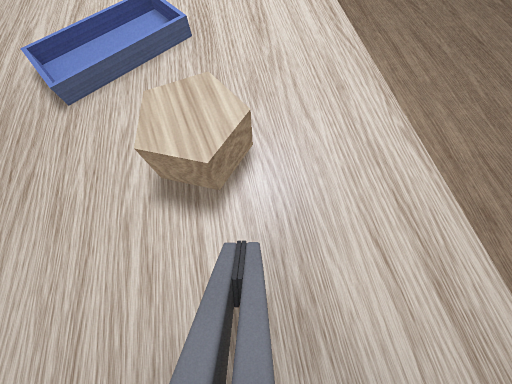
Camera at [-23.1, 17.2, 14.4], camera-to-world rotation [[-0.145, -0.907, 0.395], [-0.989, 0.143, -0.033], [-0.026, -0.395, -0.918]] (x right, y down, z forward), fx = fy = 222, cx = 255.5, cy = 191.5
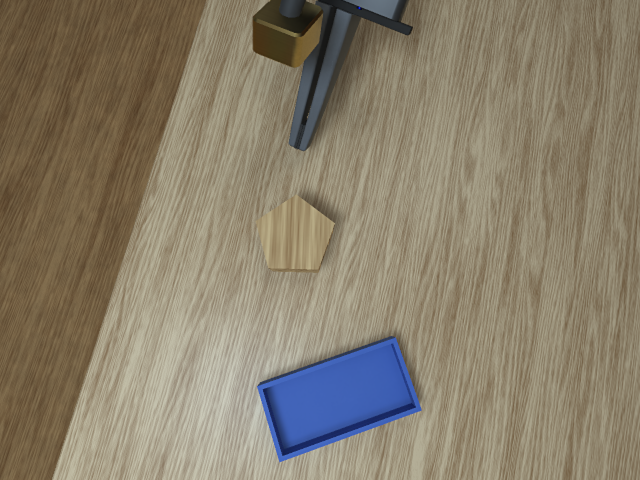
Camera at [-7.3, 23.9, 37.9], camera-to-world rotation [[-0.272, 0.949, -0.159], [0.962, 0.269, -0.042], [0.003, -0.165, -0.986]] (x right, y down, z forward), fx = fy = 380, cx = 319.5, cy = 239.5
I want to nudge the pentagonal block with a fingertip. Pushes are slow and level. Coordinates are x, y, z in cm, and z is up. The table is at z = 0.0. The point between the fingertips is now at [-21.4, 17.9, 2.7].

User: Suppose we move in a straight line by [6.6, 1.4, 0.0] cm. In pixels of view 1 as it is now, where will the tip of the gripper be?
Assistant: [207, 150]

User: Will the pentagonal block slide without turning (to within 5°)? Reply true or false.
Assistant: true
